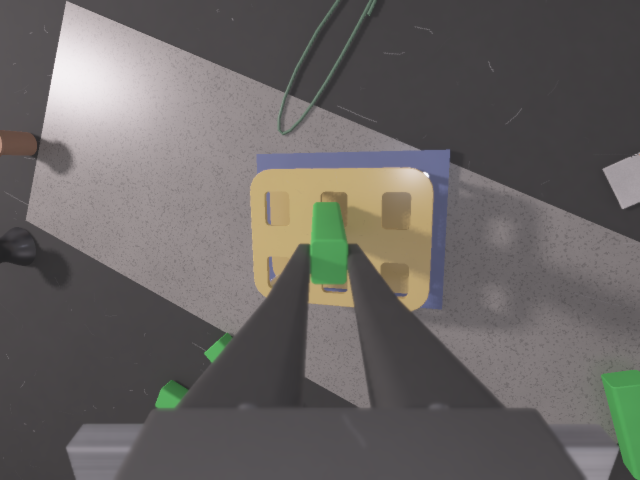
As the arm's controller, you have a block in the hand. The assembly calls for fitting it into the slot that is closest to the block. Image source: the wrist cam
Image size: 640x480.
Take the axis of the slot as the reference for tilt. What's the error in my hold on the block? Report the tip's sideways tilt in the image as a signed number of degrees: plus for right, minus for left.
-14°

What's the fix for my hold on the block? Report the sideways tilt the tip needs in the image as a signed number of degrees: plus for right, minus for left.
14°

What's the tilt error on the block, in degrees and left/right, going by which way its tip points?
14° left

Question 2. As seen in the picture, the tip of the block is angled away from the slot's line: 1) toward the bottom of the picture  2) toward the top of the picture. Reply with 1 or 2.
2

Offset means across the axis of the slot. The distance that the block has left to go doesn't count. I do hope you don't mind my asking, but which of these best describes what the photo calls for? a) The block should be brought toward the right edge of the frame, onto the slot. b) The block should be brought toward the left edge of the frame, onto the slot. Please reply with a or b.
a

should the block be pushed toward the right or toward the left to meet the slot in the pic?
toward the right

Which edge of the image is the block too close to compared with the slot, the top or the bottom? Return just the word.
bottom

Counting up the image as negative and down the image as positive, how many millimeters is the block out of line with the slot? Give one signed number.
+5.2 mm

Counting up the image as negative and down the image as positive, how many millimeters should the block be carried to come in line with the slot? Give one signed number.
-5.2 mm
